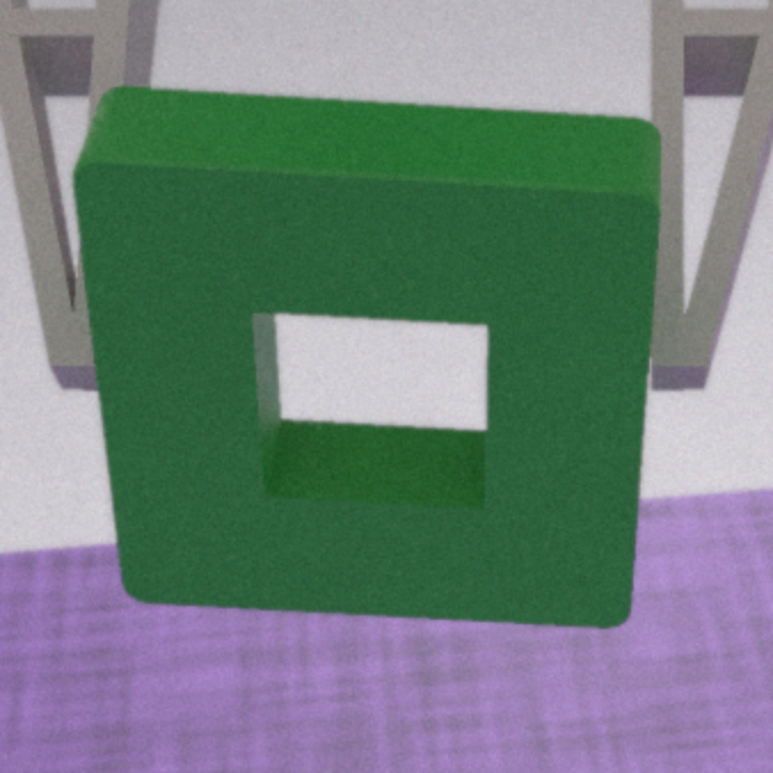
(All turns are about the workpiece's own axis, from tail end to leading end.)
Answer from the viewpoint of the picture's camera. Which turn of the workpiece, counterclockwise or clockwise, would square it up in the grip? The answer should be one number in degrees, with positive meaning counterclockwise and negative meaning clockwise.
3.5

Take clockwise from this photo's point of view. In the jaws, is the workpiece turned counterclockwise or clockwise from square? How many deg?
Clockwise, 3.5°

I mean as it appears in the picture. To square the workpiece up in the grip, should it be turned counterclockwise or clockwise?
Counterclockwise

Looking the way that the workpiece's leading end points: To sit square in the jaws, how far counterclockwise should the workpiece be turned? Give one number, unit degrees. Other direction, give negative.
-3.5
